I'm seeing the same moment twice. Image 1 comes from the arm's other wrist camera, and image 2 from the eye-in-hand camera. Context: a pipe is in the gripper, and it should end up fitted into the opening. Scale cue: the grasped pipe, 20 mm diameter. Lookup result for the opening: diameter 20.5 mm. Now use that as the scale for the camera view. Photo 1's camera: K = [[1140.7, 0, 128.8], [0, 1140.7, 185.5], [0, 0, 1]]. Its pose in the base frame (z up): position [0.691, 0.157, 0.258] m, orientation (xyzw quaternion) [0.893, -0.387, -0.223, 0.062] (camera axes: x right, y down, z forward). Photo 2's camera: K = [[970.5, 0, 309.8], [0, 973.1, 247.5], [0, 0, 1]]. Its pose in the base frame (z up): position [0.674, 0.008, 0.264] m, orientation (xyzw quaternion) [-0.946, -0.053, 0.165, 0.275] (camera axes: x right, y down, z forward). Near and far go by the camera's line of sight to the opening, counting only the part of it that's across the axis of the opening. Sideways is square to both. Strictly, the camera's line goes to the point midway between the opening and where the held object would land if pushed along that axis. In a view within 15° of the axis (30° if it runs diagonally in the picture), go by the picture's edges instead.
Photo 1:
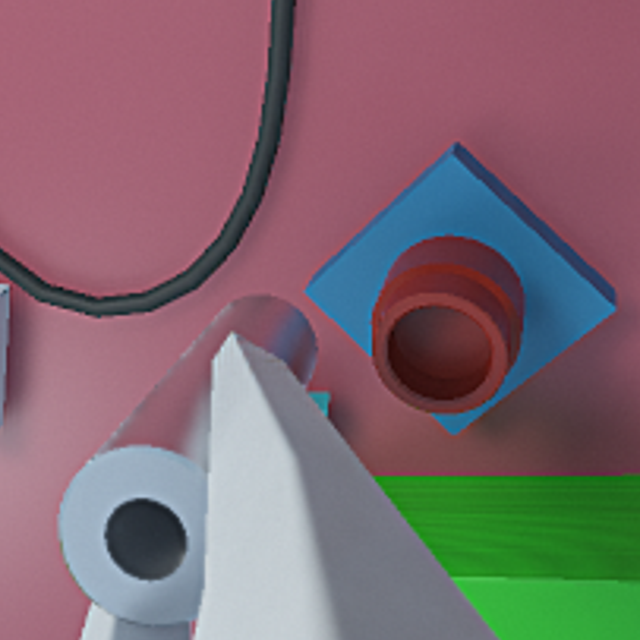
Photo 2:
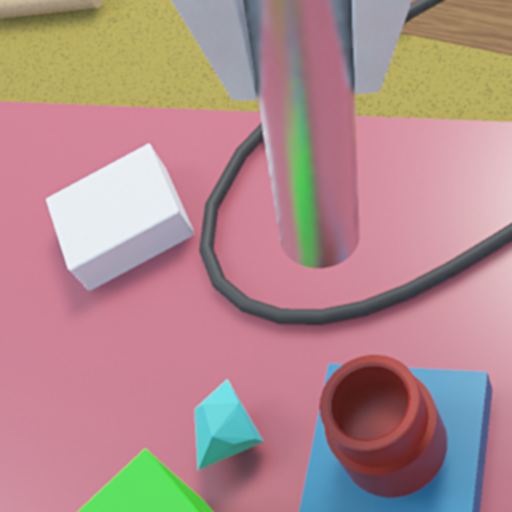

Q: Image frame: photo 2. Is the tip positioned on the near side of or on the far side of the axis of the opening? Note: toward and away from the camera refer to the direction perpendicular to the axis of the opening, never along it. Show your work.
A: Photo 2: tip at [319, 235], opening at [368, 400]
Photo 1: tip at [261, 348], opening at [438, 355]
Let g be the gap along the axis, d the offset away from photo 2's camera, and s the offset to the right in photo 2
s ≈ 8.7 mm
In photo 2 it looks 41.0 mm out along the axis: 0.47 g + 0.88 d - 0.03 s = 41.0
In photo 1 it looks -29.7 mm across the axis (right is positive): -1.0 d - 0.05 s = -29.7
Solving: g = 33.0 mm, d = 29.3 mm
Answer: Far side
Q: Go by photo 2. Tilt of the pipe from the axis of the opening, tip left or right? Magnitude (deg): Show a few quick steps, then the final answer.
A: Tip at [319, 235]
50 mm back along its center line: [306, 93]
If it were straight, that would be at [253, 102]
The difference has a component of 50.9 px right
At about 4.85 px/mm, that's 50.9 / 4.85 = 10.5 mm
Its rear end leans asin(10.5 / 50) = 12° that way, so its tip points left
Answer: Left, 12°
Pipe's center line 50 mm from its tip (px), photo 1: [210, 432]
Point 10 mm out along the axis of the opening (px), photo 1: [432, 377]
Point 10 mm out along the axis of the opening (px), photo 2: [359, 384]
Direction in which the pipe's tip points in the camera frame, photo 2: [0.06, 0.57, 0.82]
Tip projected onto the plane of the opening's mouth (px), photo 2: [352, 300]
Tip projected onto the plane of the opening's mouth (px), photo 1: [301, 283]
